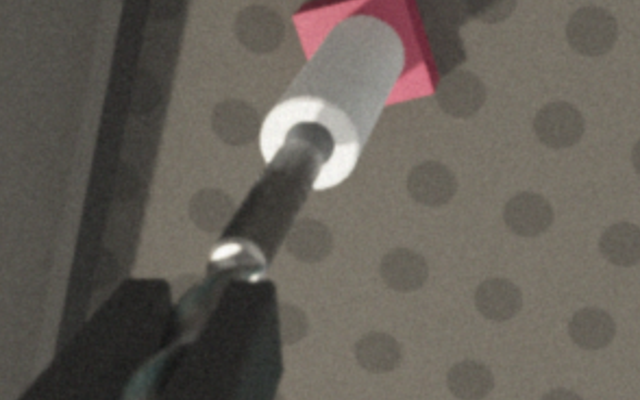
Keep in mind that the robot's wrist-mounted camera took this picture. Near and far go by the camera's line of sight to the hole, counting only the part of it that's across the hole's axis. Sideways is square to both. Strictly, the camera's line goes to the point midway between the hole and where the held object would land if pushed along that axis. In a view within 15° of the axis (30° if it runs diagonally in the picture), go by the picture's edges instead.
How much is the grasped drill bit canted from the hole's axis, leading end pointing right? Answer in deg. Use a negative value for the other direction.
0
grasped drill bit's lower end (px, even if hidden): [299, 160]
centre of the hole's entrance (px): [309, 144]
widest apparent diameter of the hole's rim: 53 px
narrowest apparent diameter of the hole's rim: 47 px
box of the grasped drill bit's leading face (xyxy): [279, 142, 319, 178]
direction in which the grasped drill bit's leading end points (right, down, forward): [0.04, -0.33, 0.94]
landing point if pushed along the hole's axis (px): [309, 144]
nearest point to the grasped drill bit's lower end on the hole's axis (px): [299, 160]
